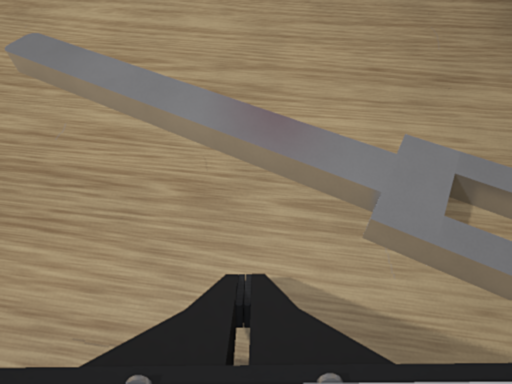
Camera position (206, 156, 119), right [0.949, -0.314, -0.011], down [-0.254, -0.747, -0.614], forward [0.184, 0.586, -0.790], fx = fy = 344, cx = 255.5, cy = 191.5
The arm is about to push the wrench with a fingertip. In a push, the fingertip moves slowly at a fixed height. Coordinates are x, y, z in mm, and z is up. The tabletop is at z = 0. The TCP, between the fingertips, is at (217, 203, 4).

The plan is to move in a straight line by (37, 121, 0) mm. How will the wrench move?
It slides, and turns counterclockwise by about 20° (seen from above).
